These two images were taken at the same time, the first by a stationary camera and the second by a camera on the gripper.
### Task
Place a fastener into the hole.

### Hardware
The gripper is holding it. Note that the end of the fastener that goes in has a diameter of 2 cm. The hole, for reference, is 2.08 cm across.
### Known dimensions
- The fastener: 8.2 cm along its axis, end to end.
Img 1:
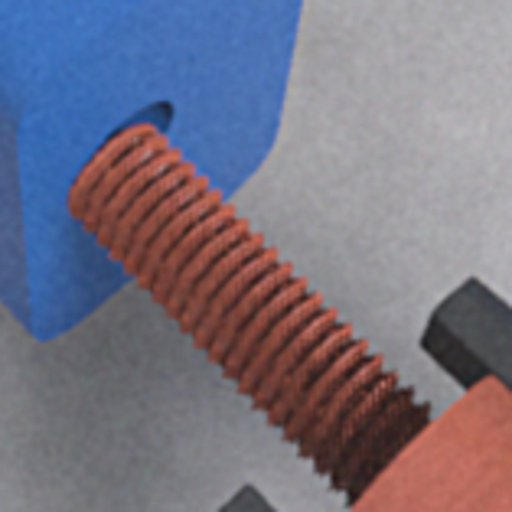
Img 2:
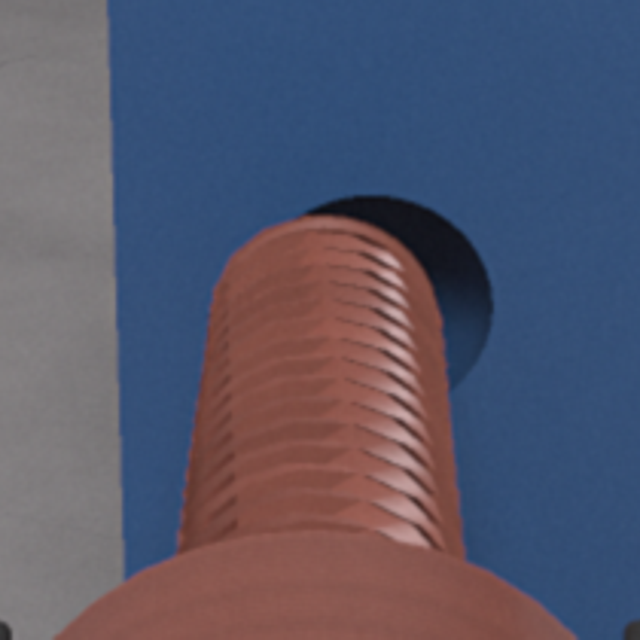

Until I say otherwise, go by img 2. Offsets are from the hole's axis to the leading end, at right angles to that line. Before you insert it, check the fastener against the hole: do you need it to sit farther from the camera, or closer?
Closer

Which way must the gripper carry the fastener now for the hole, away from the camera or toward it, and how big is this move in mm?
Toward the camera, 0.9 mm.

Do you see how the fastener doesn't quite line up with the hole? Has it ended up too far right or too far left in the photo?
It's ended up too far left.

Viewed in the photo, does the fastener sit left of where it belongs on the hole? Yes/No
Yes

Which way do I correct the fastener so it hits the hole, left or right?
right
